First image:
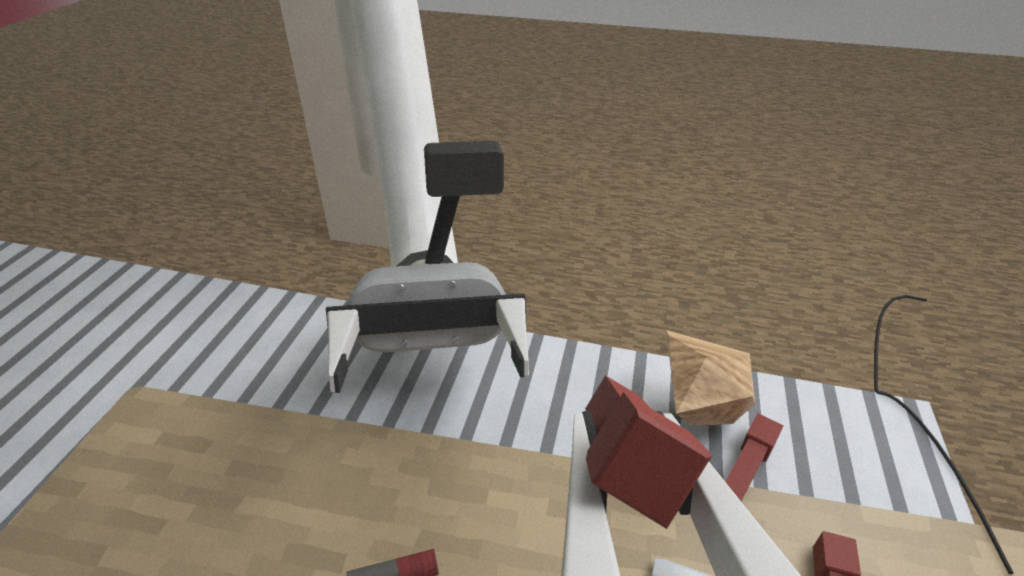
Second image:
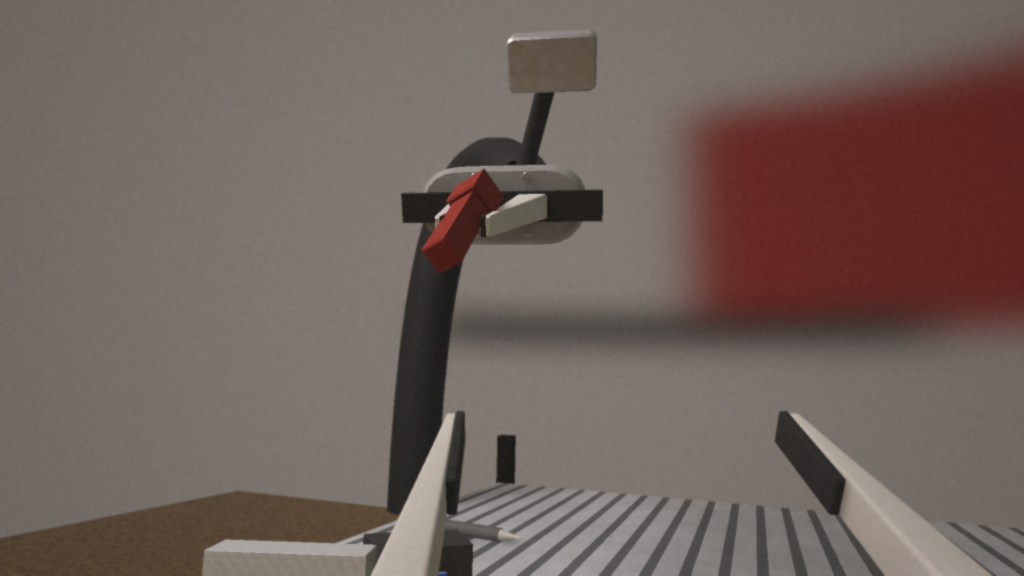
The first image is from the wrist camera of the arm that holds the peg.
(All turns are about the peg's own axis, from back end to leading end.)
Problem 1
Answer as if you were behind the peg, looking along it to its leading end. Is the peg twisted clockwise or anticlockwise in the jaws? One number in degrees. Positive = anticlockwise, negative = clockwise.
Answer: -31

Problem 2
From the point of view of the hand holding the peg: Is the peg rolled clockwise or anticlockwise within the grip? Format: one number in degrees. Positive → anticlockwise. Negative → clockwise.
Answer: -31
